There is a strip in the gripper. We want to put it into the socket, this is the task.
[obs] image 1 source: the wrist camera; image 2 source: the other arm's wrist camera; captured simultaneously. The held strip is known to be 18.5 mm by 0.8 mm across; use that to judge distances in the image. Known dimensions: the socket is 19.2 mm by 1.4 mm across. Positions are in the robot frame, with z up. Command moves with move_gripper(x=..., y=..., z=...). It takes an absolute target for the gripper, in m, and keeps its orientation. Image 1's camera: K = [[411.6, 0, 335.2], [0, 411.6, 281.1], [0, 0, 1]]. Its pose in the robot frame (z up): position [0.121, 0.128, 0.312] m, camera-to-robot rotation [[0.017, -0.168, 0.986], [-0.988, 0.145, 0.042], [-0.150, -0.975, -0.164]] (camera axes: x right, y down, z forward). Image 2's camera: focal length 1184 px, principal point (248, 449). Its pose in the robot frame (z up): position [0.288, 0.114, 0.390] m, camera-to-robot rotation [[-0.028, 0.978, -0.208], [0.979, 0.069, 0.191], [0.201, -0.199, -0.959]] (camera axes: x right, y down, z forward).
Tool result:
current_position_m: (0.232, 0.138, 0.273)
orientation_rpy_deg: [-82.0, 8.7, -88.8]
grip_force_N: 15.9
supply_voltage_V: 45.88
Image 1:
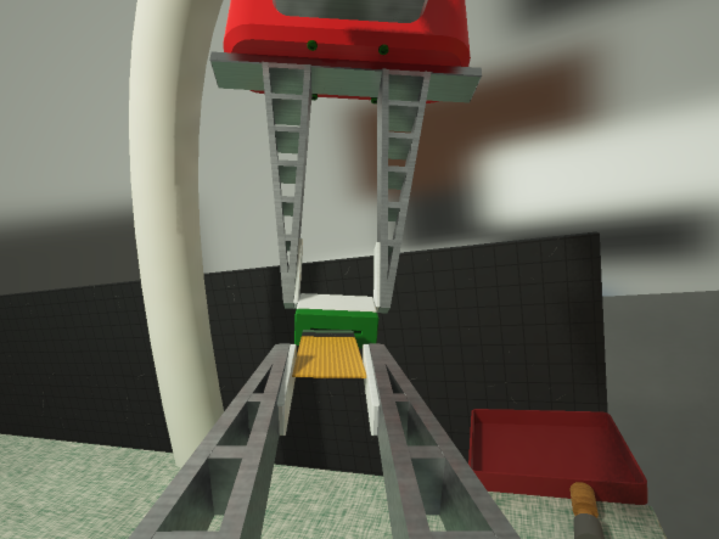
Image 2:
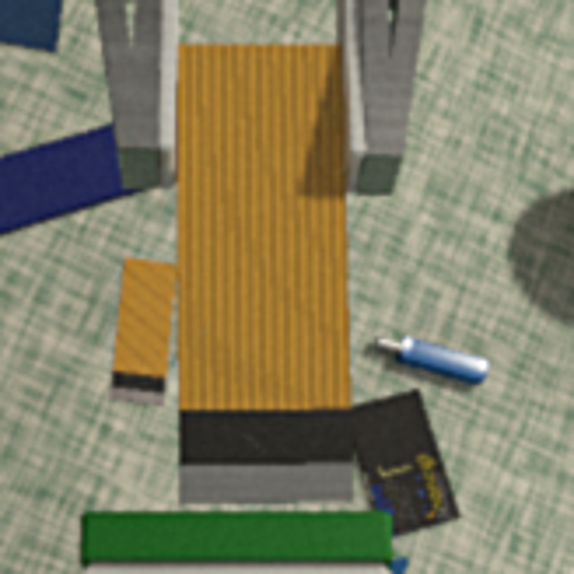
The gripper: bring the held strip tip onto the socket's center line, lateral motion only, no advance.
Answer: move_gripper(x=0.232, y=0.135, z=0.271)
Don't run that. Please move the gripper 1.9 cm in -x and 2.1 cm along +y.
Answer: move_gripper(x=0.213, y=0.159, z=0.273)
